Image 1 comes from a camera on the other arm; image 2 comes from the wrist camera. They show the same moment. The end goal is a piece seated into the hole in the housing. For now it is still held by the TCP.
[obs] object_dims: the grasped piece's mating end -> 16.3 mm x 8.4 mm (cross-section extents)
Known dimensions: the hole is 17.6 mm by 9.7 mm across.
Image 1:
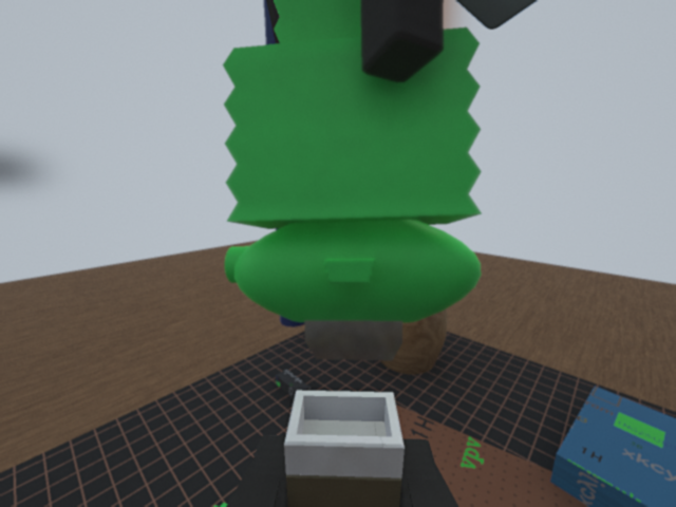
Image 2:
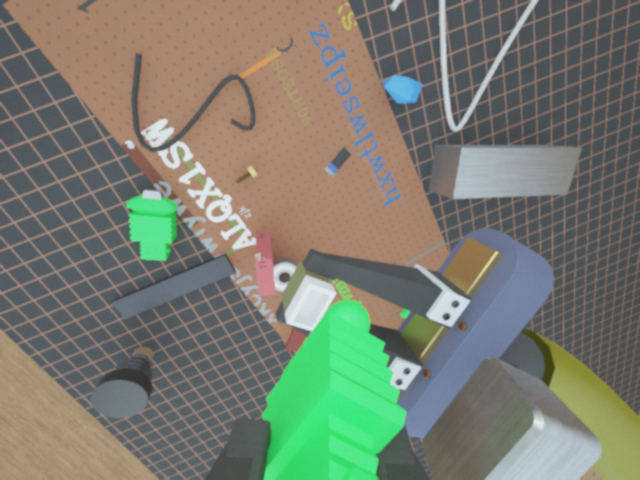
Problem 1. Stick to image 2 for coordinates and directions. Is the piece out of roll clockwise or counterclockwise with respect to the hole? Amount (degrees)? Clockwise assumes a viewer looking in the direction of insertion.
clockwise, 4°

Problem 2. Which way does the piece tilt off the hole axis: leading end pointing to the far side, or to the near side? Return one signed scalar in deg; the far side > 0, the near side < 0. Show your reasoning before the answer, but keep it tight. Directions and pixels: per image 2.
If it were straight, the piece would be seen about 42° from end-on
It's seen about 33° from end-on
Its tail end leans 42 - 33 = 9° to the near side, so its leading end points to the far side
Final answer: 9

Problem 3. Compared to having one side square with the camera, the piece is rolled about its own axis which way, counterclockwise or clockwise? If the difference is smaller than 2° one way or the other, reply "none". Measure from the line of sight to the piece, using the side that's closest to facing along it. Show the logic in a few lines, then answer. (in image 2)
Across its leading end, its midline runs from (316, 324) to (331, 332)
Square to the camera, that would run from (315, 328) to (332, 328)
So it's rolled about 32° clockwise
Final answer: clockwise

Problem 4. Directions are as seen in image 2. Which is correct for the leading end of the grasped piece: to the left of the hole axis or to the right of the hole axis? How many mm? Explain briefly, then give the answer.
Leading end at (323, 328), hole at (311, 308)
Gap along the axis ≈ 14.9 mm
Pushed straight in, it lands at (315, 306)
Its miss has a component of 4.5 px right
Scale that way ≈ 2.31 px/mm
Offset = 4.5 / 2.31 = 1.9 mm
Final answer: right, 1.9 mm

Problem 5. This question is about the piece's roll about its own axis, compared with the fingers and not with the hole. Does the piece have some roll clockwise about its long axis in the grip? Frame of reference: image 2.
yes

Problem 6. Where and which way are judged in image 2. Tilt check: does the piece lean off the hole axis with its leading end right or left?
right

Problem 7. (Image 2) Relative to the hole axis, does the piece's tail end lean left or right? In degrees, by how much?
left, 12°
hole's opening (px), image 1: (344, 414)
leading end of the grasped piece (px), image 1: (354, 353)
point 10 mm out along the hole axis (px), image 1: (344, 372)
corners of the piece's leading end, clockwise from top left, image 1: (322, 346), (389, 347), (392, 360), (316, 359)
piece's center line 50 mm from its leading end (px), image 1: (349, 74)
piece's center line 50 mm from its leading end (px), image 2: (321, 458)
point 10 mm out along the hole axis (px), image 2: (316, 323)
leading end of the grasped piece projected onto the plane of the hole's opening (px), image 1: (353, 418)

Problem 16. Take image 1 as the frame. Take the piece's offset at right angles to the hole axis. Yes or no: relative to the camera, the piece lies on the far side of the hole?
No

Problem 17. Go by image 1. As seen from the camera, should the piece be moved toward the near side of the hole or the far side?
far

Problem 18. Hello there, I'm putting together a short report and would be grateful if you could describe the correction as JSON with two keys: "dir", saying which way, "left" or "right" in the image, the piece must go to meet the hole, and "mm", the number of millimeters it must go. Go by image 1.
{"dir": "left", "mm": 1.8}

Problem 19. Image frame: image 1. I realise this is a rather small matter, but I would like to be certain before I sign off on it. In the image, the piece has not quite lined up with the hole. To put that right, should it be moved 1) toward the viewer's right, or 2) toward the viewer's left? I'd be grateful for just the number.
2
